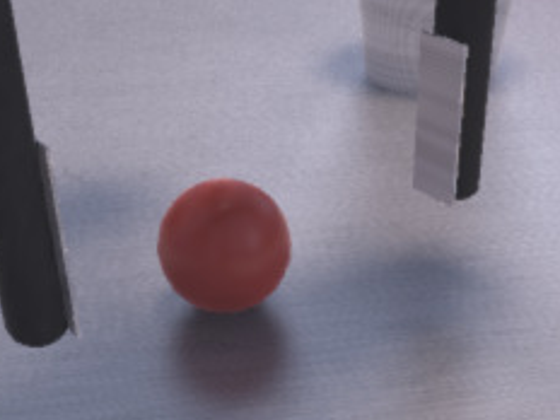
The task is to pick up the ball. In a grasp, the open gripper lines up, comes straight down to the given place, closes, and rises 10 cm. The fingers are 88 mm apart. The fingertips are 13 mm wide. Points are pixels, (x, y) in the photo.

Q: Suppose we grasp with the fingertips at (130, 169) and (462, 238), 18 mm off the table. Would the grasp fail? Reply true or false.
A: true
